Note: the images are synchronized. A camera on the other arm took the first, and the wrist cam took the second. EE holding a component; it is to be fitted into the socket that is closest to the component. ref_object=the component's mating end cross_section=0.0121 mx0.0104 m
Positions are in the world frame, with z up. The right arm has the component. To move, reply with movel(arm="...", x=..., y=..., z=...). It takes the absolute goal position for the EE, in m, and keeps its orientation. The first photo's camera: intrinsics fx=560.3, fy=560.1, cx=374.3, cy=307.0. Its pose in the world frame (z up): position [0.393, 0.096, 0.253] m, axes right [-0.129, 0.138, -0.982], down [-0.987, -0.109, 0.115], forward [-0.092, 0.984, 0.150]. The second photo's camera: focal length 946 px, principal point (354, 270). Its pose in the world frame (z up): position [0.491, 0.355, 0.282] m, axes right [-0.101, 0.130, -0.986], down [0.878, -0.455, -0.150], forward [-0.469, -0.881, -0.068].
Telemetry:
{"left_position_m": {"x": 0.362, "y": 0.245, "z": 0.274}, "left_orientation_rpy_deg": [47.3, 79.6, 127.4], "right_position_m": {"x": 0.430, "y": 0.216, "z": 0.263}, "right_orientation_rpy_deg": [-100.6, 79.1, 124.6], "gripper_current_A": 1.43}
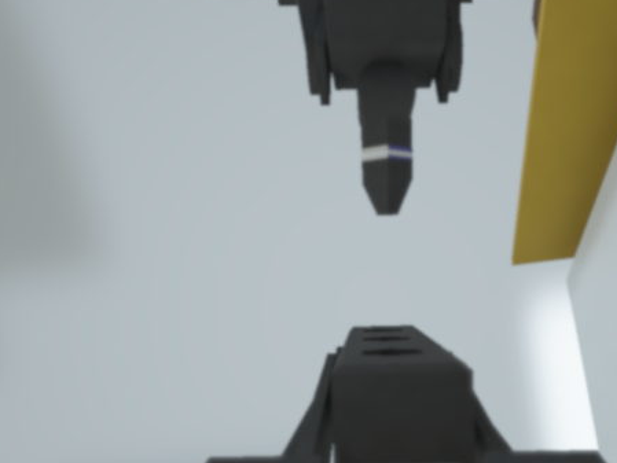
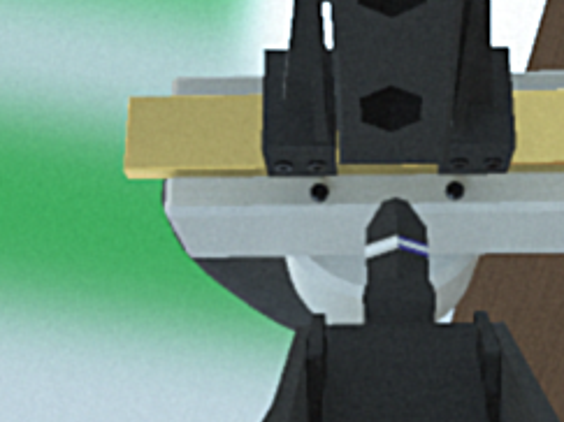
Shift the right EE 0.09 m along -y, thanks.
movel(arm="right", x=0.430, y=0.126, z=0.263)
